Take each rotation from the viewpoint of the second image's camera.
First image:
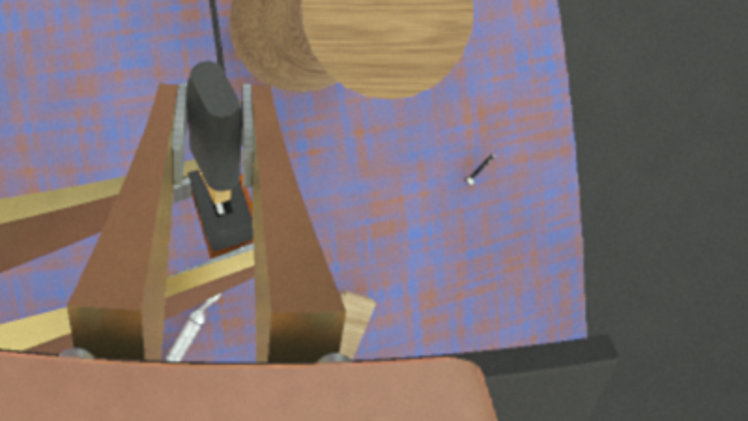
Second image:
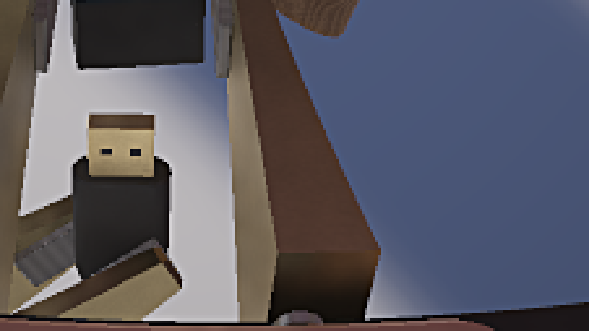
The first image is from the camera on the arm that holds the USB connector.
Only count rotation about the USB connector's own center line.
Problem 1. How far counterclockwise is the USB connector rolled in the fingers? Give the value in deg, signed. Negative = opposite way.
-24.1
